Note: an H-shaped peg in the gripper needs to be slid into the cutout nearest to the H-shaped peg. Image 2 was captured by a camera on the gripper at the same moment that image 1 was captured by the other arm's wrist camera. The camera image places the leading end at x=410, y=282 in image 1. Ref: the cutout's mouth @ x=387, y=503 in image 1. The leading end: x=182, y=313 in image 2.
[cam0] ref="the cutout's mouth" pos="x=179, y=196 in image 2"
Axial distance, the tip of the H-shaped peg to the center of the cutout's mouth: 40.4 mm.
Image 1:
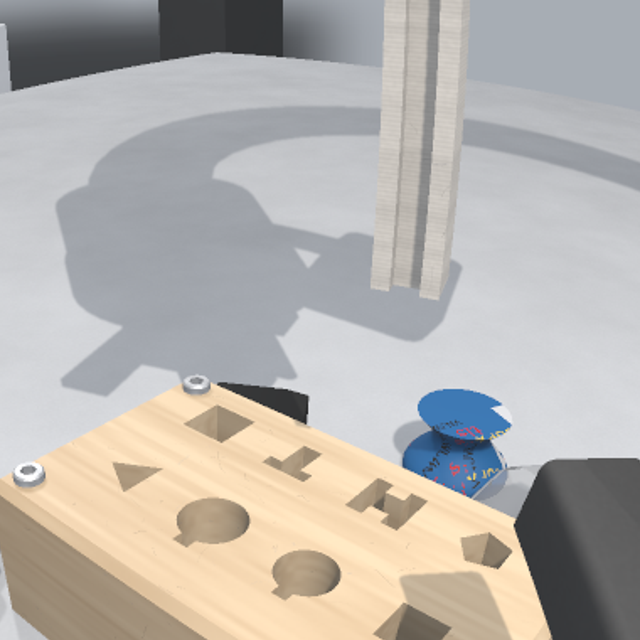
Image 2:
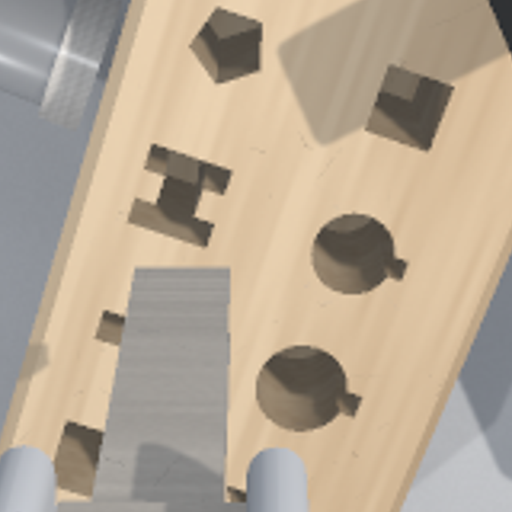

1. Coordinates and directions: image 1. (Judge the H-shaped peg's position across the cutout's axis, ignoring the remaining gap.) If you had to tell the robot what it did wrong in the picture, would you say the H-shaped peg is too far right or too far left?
I'd say it's too far left.
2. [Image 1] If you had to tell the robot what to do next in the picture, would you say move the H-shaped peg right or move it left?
I'd say move it right.
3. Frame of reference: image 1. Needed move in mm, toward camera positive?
-2 mm
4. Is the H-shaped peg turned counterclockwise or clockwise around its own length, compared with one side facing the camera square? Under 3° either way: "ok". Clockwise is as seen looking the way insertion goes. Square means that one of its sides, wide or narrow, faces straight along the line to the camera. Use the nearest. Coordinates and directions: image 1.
clockwise
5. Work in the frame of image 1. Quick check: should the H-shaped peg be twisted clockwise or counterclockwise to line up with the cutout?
clockwise
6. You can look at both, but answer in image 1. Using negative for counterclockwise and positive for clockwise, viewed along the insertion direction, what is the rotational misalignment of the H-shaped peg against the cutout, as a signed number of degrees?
-19°
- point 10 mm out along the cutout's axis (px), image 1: x=394, y=454
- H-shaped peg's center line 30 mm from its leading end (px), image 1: x=426, y=72
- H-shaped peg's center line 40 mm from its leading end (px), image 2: x=165, y=476
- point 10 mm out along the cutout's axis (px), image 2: x=176, y=220
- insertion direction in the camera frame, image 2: [0.02, -0.48, 0.87]
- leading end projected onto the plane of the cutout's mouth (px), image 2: x=194, y=201
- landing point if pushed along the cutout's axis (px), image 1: x=381, y=508
